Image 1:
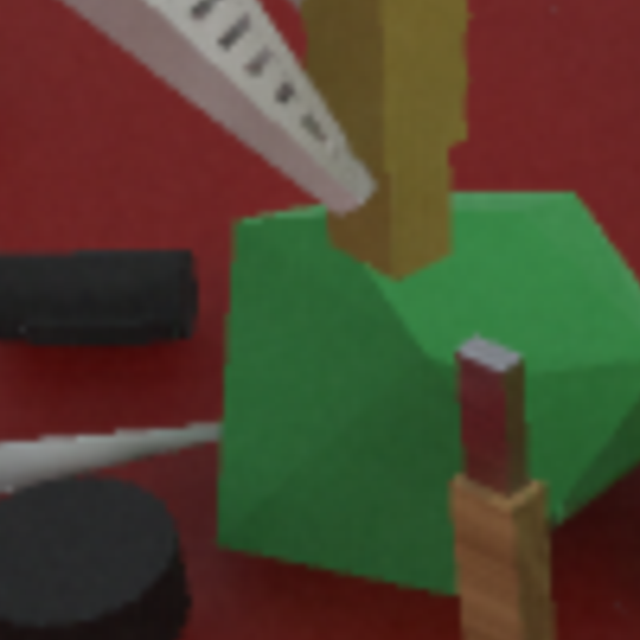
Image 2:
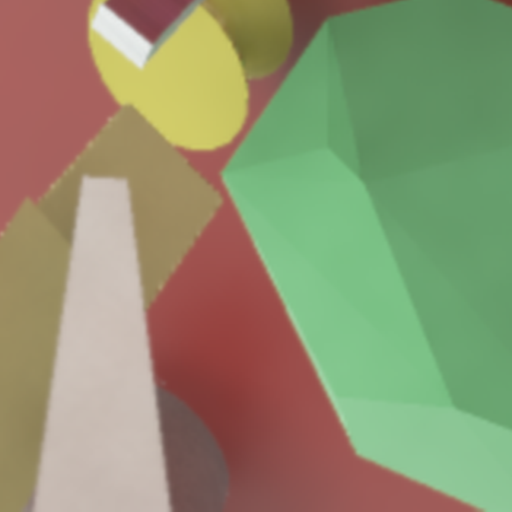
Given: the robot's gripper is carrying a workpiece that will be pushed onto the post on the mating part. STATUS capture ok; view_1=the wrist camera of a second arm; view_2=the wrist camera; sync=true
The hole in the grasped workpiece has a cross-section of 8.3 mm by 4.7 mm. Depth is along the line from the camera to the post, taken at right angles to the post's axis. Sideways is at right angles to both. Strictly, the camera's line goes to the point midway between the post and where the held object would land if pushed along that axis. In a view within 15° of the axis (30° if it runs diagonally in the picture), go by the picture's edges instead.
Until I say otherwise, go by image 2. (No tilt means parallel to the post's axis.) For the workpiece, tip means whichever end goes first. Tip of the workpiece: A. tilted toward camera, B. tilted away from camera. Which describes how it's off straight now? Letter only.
A

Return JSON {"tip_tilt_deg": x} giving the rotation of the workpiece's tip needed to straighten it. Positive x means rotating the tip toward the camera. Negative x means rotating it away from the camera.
{"tip_tilt_deg": -5}

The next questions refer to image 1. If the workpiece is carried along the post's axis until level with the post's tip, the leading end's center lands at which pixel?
[396, 329]

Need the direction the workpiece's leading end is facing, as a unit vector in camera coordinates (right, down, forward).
[-0.04, 0.81, 0.58]

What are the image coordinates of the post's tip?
[488, 353]

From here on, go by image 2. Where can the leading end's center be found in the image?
[159, 168]

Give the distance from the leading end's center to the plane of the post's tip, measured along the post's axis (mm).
12.3

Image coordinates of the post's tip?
[121, 35]

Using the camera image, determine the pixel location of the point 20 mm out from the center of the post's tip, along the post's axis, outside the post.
[14, 144]

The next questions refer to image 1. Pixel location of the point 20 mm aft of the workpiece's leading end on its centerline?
[386, 107]

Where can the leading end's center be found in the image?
[388, 250]

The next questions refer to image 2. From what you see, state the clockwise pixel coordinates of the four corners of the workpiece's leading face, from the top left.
[129, 98], [226, 198], [190, 237], [99, 140]

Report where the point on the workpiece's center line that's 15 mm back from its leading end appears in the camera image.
[70, 280]

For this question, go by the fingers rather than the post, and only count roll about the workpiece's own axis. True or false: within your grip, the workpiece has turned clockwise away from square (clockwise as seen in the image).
True

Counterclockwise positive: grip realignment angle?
+24°

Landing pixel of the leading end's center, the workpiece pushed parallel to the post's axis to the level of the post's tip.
[217, 95]

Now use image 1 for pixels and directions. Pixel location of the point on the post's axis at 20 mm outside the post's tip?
[480, 220]

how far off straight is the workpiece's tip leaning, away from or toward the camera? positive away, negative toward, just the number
-3°

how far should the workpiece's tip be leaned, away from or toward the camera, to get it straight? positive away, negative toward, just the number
+3°
